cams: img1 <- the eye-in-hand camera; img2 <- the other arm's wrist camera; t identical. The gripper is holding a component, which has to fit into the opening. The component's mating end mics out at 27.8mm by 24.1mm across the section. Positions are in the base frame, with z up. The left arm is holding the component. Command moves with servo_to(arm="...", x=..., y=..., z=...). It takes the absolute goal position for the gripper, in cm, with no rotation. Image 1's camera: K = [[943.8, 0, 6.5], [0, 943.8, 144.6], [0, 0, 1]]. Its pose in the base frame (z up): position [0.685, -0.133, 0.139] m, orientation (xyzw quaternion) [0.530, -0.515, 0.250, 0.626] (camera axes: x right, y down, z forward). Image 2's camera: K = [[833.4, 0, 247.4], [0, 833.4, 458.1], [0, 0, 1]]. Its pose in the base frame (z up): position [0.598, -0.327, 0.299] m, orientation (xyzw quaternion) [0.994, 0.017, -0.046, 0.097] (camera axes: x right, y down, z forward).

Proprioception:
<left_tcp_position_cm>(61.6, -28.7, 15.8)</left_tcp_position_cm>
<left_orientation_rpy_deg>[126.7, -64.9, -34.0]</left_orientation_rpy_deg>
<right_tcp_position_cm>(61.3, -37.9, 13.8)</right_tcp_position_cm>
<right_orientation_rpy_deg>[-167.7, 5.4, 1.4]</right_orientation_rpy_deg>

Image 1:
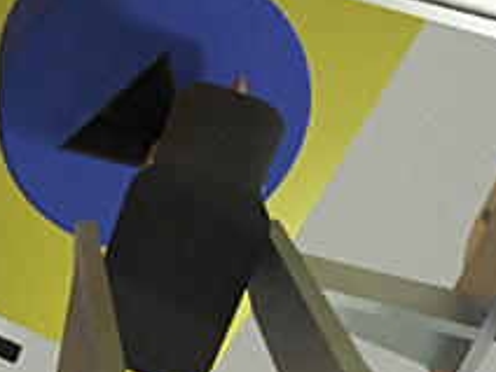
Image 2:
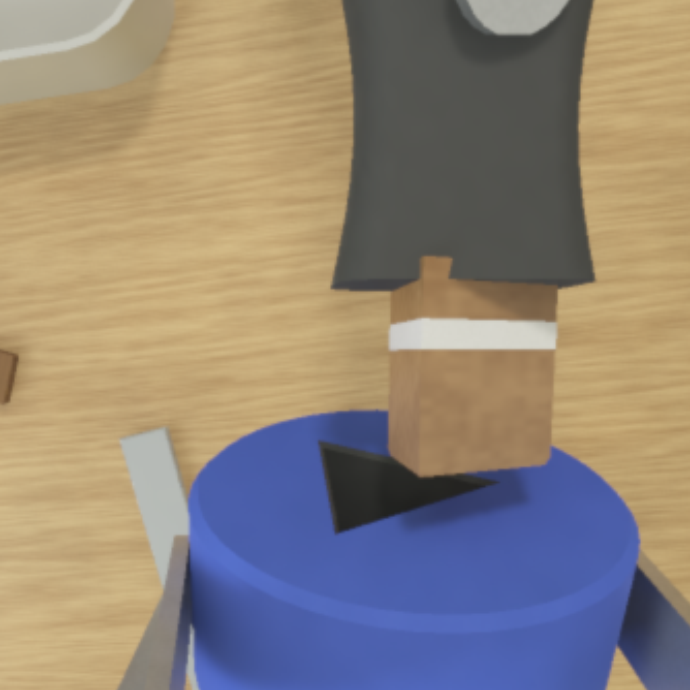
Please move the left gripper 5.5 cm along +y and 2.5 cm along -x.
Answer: servo_to(arm="left", x=59.1, y=-23.2, z=15.8)
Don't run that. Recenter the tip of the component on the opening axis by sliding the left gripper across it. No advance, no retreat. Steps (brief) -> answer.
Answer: Now at (61.6, -28.7, 15.8)
Move by (-0.9, 0.4, -1.5)
x: 61.6 - 0.9 = 60.7
y: -28.7 + 0.4 = -28.3
z: 15.8 - 1.5 = 14.3
Final answer: servo_to(arm="left", x=60.7, y=-28.3, z=14.3)
